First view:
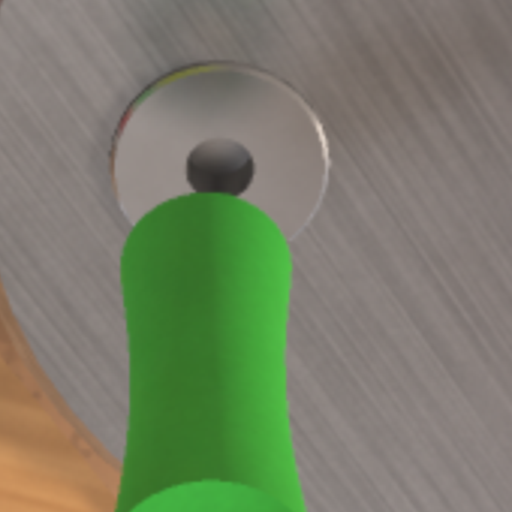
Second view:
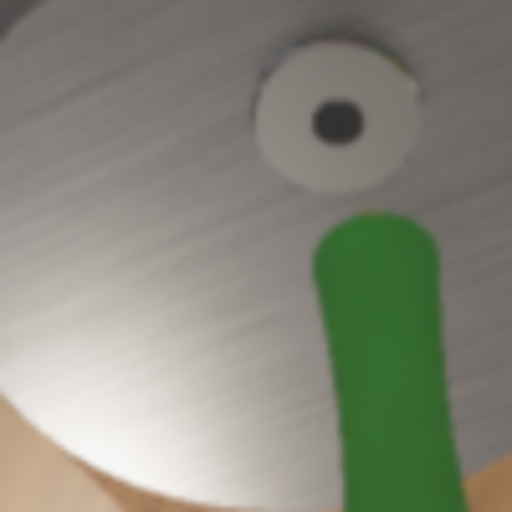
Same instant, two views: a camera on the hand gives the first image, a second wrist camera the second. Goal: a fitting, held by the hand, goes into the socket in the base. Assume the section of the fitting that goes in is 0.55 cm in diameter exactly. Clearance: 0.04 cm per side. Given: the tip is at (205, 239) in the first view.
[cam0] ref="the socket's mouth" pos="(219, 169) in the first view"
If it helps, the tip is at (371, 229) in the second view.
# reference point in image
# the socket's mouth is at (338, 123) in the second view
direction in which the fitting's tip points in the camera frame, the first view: [-0.01, -0.52, 0.86]
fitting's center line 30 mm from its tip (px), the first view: (208, 425)
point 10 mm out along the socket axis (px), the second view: (344, 184)
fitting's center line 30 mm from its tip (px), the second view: (397, 443)
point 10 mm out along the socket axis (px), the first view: (221, 217)
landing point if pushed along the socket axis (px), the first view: (203, 148)

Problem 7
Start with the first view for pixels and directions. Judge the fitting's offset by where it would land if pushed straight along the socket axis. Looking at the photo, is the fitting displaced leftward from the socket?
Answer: Yes

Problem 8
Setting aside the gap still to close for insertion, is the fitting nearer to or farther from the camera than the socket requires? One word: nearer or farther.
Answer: nearer

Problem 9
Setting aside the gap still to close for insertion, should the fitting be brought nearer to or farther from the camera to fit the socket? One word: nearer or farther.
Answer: farther
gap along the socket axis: 18 mm
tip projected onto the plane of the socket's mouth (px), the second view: (357, 113)

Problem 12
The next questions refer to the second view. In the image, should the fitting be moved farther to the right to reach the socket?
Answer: No
